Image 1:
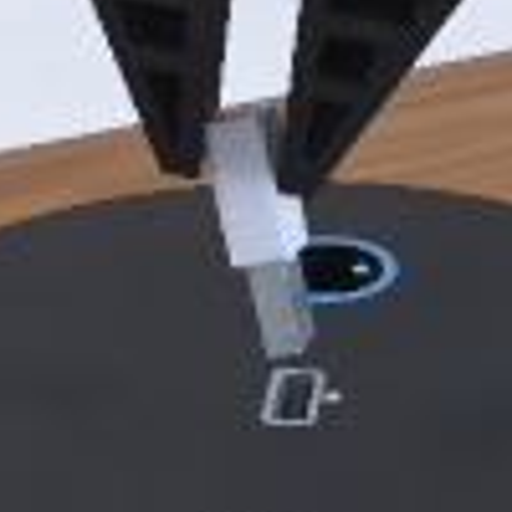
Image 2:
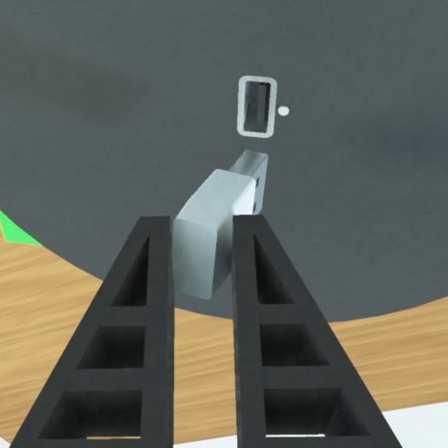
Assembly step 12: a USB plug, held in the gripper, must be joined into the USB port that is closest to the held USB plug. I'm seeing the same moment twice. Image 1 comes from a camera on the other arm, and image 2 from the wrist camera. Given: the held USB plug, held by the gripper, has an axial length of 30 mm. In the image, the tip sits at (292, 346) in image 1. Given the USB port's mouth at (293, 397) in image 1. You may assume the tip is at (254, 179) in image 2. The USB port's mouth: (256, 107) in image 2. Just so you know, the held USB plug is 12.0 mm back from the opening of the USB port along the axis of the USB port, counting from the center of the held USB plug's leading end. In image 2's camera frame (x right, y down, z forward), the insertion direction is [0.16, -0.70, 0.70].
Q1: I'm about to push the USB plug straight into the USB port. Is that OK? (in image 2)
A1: Not yet. Tilt the USB plug's rear end 15° to the right and 15° away from the viewer, pivoting on its tip. Shift the USB plug 1.7 mm to the left and 7.8 mm toward the viewer. Then slide it straight in.

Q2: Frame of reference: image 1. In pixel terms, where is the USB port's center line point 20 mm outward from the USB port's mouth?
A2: (290, 262)

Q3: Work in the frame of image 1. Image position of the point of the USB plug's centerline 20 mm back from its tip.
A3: (257, 194)

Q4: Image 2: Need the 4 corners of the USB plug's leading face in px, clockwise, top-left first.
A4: (245, 148), (268, 154), (261, 209), (239, 203)

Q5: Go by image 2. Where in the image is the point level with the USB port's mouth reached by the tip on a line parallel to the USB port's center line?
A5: (260, 139)

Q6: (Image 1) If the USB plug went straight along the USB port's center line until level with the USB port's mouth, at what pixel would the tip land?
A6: (294, 427)
